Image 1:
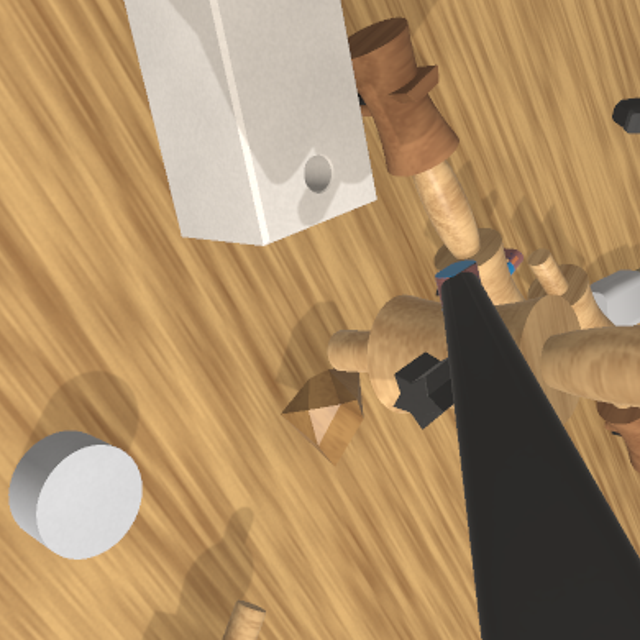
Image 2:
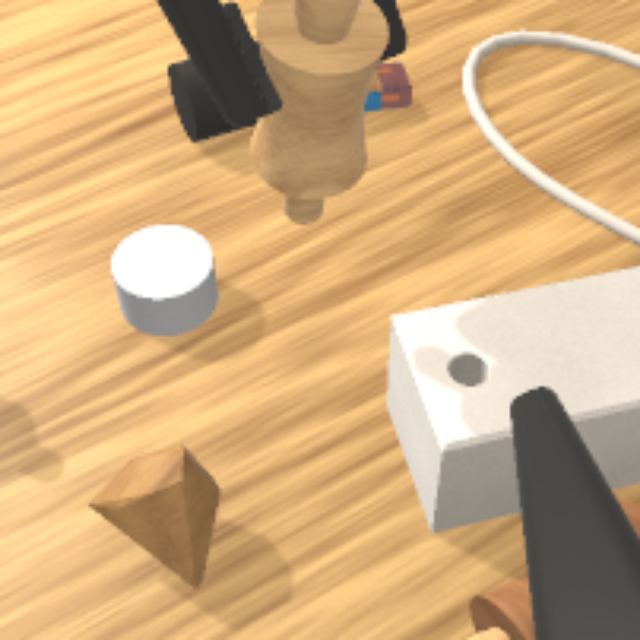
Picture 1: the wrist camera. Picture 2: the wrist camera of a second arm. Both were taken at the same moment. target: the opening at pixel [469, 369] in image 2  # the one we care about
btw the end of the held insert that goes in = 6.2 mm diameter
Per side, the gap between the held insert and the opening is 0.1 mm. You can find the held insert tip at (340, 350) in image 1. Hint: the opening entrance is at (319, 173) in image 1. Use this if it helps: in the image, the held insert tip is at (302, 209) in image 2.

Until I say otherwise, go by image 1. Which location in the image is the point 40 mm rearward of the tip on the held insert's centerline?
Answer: (582, 363)
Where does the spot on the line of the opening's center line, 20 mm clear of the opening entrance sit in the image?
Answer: (400, 174)
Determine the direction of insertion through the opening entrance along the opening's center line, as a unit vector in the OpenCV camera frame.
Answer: [-0.68, -0.07, 0.73]
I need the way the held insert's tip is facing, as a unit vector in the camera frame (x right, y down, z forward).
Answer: [-0.75, 0.04, 0.66]
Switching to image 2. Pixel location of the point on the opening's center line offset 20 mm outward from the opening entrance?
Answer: (481, 286)
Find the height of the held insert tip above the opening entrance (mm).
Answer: 21.4 mm
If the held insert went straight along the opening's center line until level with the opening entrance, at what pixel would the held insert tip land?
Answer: (306, 300)
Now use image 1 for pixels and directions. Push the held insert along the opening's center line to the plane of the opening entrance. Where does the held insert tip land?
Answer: (255, 330)
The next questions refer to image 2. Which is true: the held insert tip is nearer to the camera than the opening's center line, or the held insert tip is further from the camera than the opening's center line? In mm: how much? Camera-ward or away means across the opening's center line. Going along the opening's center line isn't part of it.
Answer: Further, 12.8 mm
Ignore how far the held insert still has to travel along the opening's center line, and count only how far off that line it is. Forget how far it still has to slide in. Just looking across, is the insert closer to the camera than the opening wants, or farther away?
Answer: farther away
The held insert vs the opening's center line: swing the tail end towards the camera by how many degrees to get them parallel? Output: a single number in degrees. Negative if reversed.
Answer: -6
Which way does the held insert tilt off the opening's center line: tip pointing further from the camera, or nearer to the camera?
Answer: Further
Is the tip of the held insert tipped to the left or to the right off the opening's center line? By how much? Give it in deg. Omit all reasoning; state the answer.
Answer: Left, 6°
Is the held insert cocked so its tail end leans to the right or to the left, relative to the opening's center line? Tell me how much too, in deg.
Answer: Right, 6°
